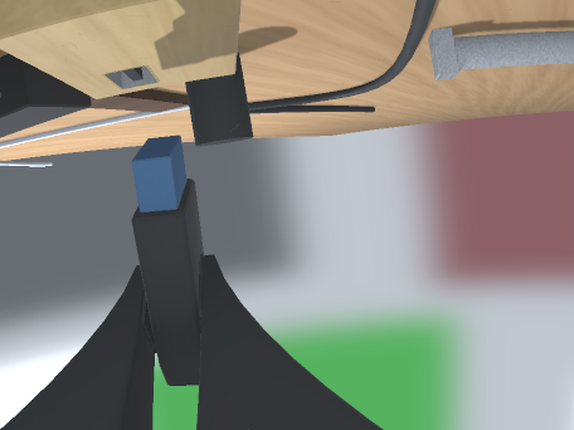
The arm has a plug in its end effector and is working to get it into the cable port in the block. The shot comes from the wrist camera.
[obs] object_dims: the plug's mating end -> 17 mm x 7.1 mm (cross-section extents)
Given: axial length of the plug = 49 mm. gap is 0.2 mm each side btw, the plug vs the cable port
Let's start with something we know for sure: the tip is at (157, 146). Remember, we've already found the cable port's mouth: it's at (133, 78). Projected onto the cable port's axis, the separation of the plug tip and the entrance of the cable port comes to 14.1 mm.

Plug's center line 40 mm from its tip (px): (184, 324)
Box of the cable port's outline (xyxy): [103, 65, 158, 89]
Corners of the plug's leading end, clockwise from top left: (147, 138), (181, 134), (170, 156), (130, 160)
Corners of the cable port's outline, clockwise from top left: (103, 74), (145, 65), (158, 82), (122, 89)
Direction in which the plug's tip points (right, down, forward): [-0.11, -0.86, -0.50]
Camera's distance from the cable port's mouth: 10.5 cm
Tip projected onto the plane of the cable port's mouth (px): (145, 75)
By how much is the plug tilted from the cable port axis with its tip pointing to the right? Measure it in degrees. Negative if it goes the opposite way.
1
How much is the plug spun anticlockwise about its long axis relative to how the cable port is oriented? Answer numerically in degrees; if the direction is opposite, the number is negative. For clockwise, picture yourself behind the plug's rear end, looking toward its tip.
4
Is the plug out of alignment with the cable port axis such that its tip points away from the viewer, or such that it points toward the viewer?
Toward
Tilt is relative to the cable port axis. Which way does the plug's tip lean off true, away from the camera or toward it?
Toward
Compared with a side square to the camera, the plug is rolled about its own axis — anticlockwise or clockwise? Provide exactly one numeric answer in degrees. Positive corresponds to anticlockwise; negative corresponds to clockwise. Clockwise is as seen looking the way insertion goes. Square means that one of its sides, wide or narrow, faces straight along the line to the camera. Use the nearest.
11
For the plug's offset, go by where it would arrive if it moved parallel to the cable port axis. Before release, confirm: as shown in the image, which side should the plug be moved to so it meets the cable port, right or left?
Left
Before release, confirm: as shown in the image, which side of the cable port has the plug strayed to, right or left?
Right
